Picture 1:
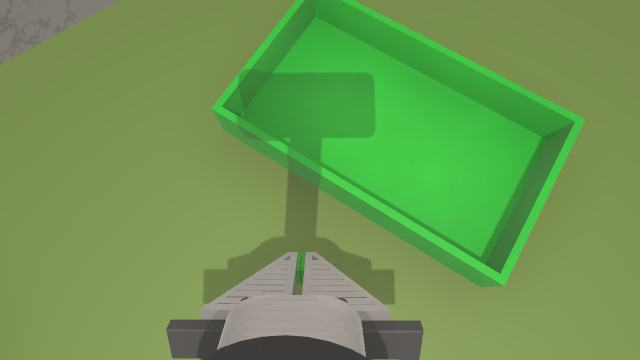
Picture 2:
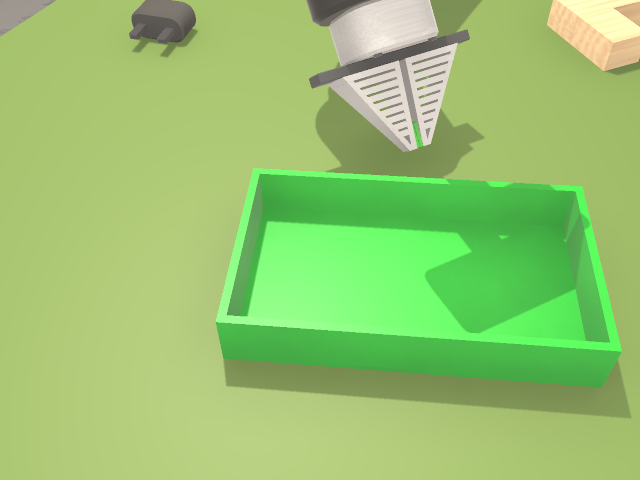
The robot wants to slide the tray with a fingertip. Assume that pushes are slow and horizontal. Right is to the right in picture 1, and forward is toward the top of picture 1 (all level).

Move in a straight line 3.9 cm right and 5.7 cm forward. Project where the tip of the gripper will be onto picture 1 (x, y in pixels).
(373, 153)

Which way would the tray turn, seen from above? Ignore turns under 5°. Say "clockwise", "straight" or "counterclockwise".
straight

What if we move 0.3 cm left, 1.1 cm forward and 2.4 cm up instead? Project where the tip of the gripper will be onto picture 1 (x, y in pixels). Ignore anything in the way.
(293, 230)

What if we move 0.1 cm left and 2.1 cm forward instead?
(300, 217)

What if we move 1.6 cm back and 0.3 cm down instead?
(301, 291)

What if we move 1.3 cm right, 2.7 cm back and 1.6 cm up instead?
(329, 317)

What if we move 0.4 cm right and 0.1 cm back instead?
(310, 261)
